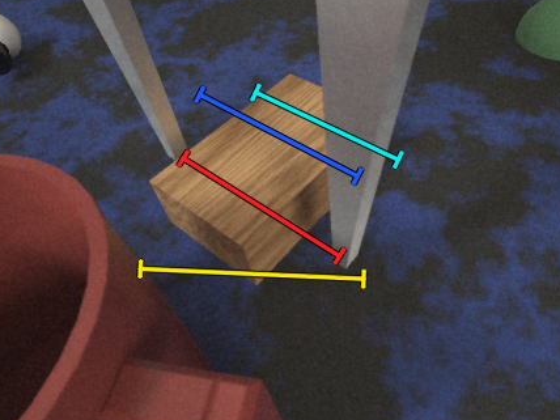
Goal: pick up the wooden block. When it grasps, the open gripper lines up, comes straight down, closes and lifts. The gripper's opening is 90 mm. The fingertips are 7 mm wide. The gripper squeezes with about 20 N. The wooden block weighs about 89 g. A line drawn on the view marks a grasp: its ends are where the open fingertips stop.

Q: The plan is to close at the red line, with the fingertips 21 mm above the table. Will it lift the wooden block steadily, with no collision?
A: Yes
